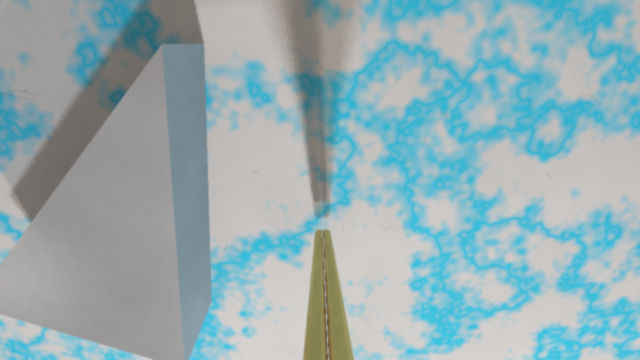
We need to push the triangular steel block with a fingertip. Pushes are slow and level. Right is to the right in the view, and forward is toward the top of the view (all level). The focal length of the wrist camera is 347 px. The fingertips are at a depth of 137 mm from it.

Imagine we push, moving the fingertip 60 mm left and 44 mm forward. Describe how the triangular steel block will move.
It slides, and turns counterclockwise by about 25° (seen from above).
